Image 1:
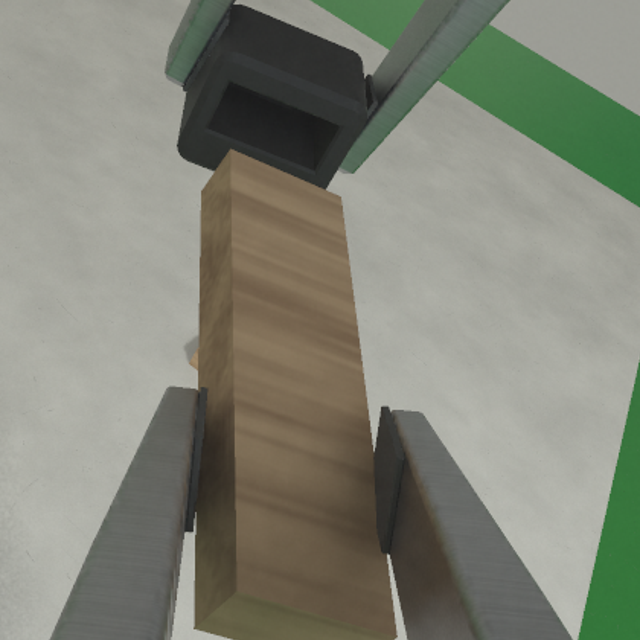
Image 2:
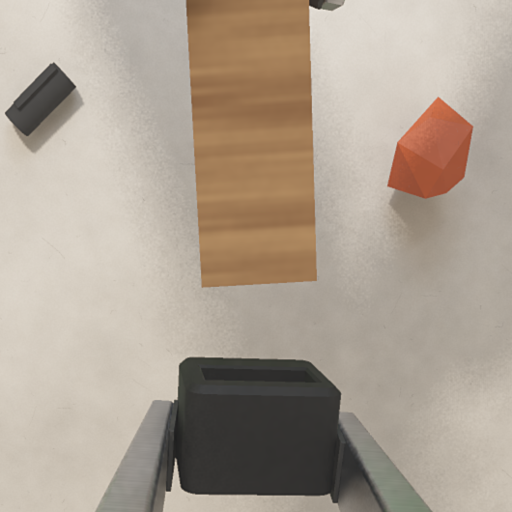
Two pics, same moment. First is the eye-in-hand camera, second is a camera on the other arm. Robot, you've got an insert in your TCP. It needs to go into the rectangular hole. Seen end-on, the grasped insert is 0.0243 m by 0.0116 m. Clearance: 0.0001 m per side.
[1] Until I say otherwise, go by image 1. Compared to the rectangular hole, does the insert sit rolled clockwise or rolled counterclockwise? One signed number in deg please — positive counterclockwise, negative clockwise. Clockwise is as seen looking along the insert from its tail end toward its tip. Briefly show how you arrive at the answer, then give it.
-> Across its tip, its midline runs from [215, 170] to [324, 216]
Matched to the rectangular hole, that would run from [212, 175] to [328, 212]
So it's rolled about 6° clockwise
Answer: -6
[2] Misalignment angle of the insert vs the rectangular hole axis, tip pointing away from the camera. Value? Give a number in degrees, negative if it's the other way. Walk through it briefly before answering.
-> If it were straight, the insert would be seen about 34° from end-on
It's seen about 40° from end-on
Its tail end leans 40 - 34 = 6° farther from the camera, so its tip points closer to the camera
Answer: -6
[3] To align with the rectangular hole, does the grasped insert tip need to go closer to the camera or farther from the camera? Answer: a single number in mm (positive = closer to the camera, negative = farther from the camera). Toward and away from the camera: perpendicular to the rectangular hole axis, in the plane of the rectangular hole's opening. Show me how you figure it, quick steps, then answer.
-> Image 1: tip at [271, 194], rectangular hole at [273, 128]
Image 2: tip at [257, 282], rectangular hole at [257, 373]
Let g be the gap along the axis, d the offset away from image 1's camera, and s the offset to the right in image 1
s ≈ 0.2 mm
In image 1 it looks 12.3 mm out along the axis: 0.51 g + 0.86 d = 12.3
In image 2 it looks 19.8 mm out along the axis: 0.97 g + 0.21 d - 0.14 s = 19.8
Solving: g = 19.9 mm, d = 2.5 mm
Answer: 2.5
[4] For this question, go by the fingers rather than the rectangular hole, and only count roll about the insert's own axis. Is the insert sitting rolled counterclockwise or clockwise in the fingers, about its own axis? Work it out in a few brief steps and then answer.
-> Across its tip, its midline runs from [215, 170] to [324, 216]
Square in the fingers, that would run from [207, 191] to [334, 196]
So it's rolled about 25° clockwise
Answer: clockwise
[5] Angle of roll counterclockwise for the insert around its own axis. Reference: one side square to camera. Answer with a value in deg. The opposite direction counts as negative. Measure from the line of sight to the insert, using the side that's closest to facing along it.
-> -33
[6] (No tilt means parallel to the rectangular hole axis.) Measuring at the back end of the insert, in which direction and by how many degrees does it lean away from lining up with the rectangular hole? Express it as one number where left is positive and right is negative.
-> -4°
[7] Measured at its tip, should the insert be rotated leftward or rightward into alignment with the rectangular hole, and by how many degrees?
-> Rightward, 4°
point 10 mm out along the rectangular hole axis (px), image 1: [271, 154]
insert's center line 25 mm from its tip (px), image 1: [276, 286]
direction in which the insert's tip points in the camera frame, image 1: [0.03, -0.72, 0.70]
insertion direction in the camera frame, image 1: [0.10, -0.64, 0.76]
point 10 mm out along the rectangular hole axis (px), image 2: [261, 329]
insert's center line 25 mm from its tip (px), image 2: [252, 165]
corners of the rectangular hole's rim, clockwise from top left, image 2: [200, 365], [305, 368], [318, 381], [206, 379]
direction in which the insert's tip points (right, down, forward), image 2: [0.06, 0.99, 0.16]
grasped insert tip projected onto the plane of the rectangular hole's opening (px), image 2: [250, 370]
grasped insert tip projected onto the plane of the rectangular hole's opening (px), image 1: [273, 139]
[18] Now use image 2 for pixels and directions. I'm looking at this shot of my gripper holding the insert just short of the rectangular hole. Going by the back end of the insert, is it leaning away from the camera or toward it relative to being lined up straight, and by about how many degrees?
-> Away from the camera, 3°
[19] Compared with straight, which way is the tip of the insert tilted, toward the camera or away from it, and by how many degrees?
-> Toward the camera, 3°
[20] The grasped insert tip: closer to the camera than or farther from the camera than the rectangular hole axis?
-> farther
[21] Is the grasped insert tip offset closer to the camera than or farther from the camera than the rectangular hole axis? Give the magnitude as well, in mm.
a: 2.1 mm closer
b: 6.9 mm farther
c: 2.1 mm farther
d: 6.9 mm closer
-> c
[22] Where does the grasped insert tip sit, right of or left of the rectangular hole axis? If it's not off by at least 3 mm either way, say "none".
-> none
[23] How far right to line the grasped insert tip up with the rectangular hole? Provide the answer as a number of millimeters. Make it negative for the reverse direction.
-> 1.6
